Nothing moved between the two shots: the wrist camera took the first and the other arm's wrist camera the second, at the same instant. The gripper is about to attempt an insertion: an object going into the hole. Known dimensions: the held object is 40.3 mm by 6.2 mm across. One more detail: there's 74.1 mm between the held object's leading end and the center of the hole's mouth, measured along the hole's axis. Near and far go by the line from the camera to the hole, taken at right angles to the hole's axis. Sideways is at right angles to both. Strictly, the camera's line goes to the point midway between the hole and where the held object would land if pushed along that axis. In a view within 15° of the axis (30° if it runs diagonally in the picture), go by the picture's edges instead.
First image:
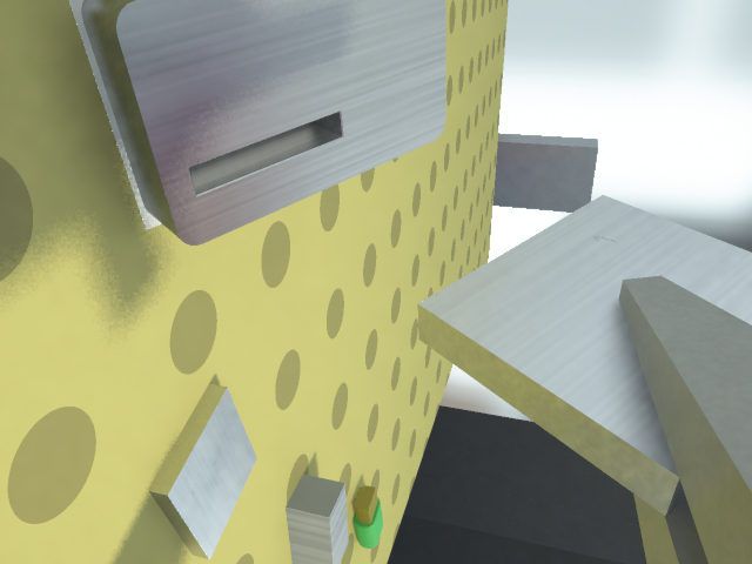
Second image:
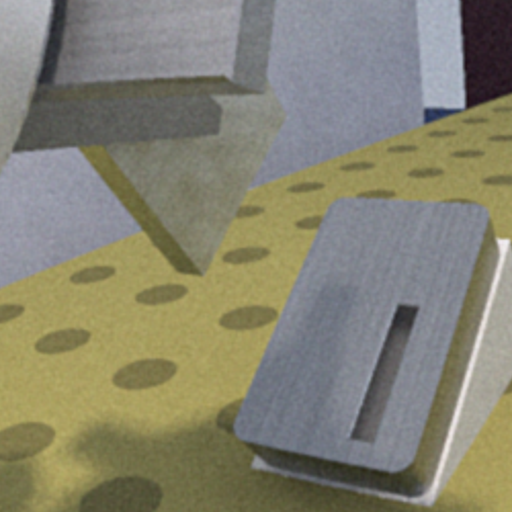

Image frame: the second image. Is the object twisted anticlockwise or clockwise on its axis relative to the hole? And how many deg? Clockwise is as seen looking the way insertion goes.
0°

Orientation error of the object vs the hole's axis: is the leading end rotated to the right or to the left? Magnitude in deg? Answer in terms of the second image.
Right, 1°
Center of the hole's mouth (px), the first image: [272, 151]
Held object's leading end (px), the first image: [517, 260]
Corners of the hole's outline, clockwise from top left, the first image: [189, 168], [340, 111], [342, 137], [197, 195]
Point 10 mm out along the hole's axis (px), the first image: [297, 164]
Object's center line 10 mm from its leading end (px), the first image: [574, 289]
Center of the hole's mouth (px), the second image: [385, 370]
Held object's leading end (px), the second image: [235, 190]
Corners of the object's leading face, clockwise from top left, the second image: [262, 116], [287, 116], [204, 277], [178, 273]
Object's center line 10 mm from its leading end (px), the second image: [212, 156]
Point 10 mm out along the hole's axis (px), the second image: [373, 350]
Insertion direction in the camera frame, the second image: [0.26, 0.62, 0.74]
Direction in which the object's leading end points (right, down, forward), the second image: [0.27, 0.61, 0.74]
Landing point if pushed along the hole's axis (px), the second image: [357, 376]
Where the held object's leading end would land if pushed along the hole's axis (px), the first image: [256, 126]
